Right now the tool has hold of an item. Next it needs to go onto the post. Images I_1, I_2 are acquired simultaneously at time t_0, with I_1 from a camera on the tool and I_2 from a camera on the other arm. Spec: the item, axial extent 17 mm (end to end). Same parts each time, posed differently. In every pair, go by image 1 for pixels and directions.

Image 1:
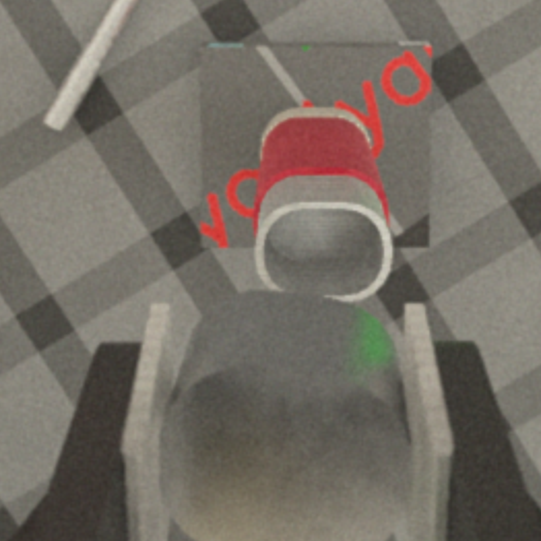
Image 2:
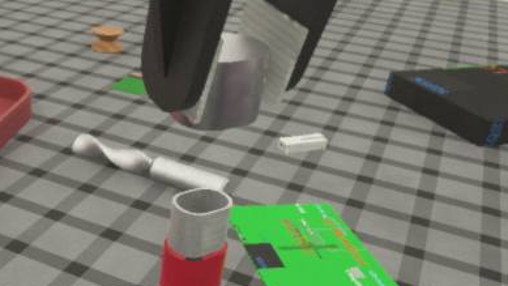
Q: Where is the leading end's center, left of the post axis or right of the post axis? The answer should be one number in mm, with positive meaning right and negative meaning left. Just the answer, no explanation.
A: -3.9
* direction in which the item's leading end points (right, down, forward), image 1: [0.04, -0.12, 0.99]

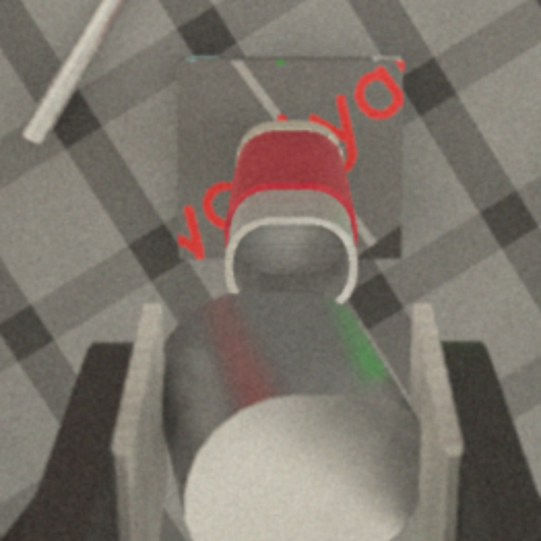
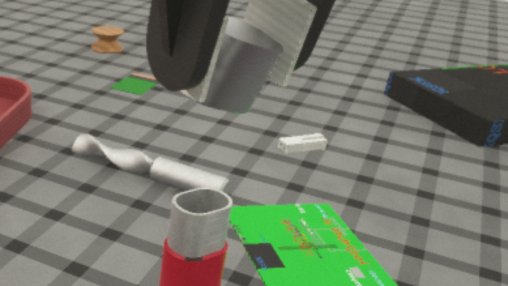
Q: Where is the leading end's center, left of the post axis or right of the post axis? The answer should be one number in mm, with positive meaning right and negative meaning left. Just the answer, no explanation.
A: -2.9
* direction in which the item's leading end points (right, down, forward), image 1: [-0.27, -0.27, 0.93]

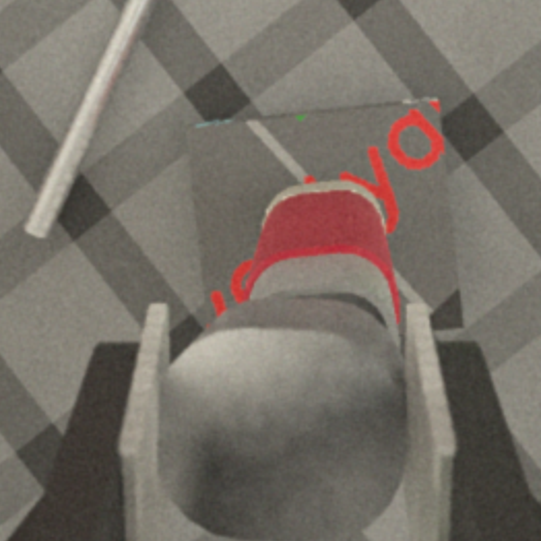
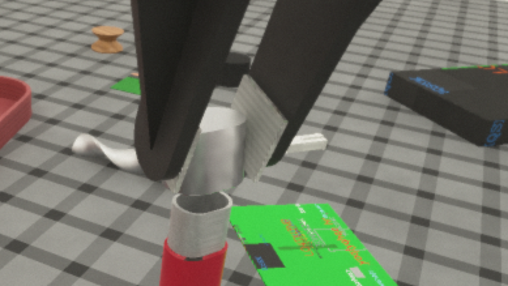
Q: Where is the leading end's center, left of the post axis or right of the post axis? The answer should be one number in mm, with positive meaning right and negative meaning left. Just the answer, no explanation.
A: -2.0
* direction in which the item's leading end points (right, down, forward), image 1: [0.10, 0.12, 0.99]

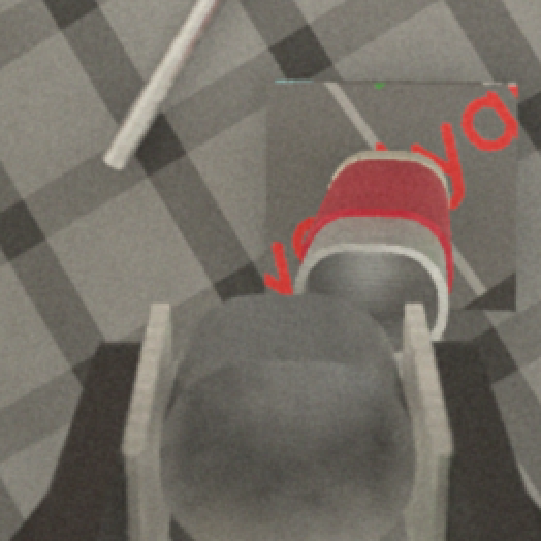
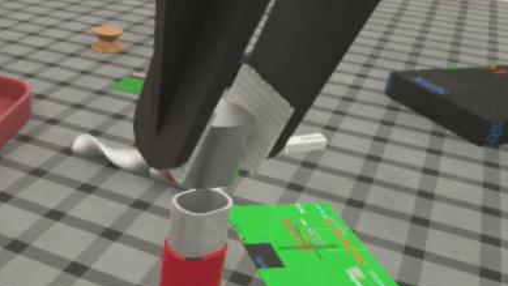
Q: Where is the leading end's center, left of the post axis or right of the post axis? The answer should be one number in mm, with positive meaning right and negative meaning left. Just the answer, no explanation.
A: -6.3
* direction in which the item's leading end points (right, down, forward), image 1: [-0.01, -0.07, 1.00]

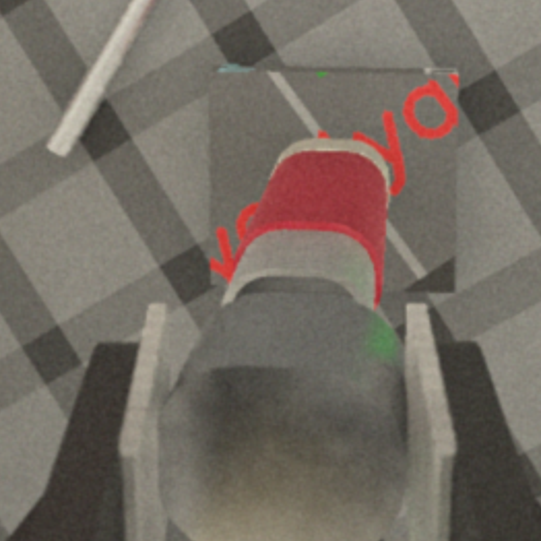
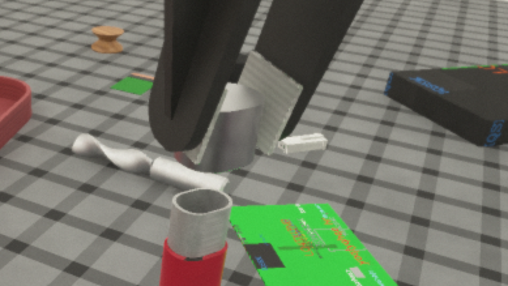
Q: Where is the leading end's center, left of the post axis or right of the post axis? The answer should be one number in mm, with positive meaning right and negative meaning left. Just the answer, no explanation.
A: 1.7
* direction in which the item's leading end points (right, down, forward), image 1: [0.11, -0.10, 0.99]
